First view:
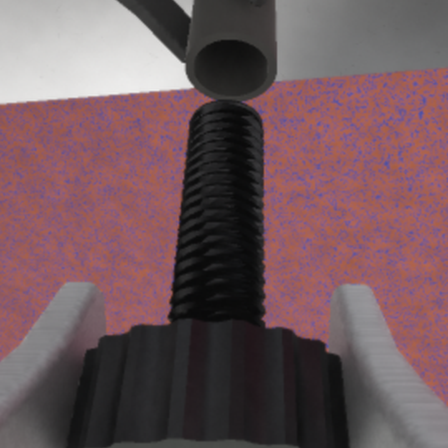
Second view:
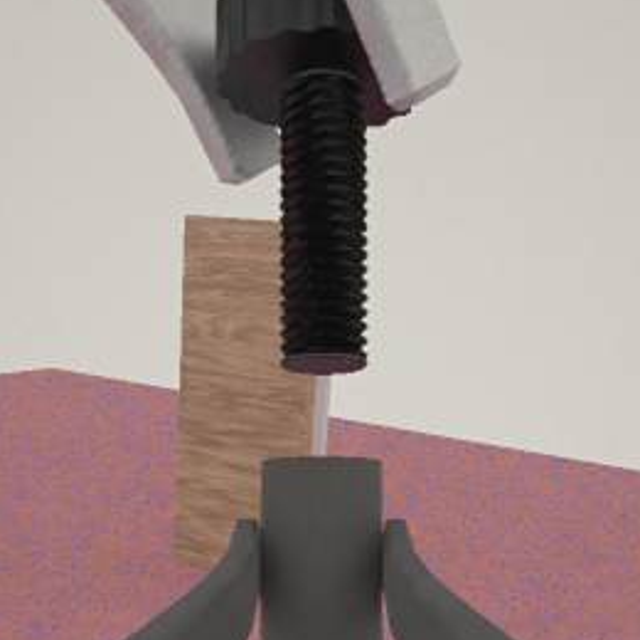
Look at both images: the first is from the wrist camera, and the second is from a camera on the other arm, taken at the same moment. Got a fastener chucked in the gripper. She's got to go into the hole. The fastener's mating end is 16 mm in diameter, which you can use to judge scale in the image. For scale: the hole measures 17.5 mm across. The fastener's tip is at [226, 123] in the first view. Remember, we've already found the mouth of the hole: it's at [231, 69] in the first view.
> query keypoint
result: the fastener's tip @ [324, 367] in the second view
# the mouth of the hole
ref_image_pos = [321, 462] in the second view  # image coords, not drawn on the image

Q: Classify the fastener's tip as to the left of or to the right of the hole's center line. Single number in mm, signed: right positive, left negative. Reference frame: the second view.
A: 0.4
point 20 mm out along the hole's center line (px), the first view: [227, 134]
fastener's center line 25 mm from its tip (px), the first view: [221, 224]
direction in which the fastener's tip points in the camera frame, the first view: [0.01, -0.76, 0.64]
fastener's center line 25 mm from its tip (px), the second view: [323, 227]
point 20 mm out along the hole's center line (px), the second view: [321, 349]
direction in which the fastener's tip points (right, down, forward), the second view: [0.00, 1.00, -0.05]
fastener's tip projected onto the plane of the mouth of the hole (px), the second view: [324, 462]
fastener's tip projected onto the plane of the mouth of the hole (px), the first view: [229, 70]
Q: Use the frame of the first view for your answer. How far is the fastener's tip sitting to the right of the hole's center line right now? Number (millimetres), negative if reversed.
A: -0.2
